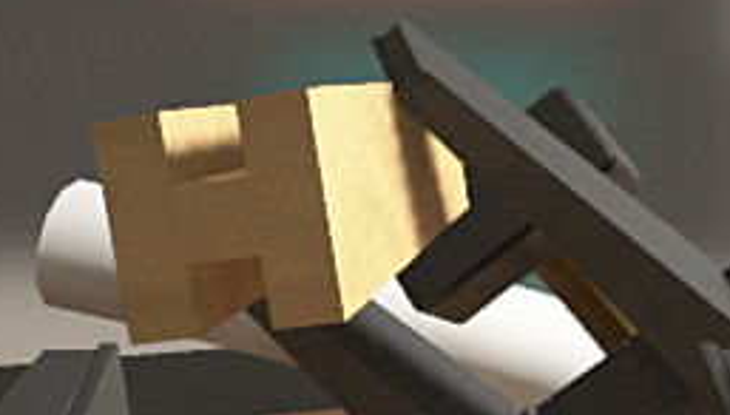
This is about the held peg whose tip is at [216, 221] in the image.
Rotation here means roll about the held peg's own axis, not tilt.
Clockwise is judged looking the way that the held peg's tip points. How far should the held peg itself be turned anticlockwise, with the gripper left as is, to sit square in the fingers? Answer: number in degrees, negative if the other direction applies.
-31
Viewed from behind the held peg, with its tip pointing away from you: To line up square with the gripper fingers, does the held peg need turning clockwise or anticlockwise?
Clockwise
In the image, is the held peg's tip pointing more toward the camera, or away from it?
Toward
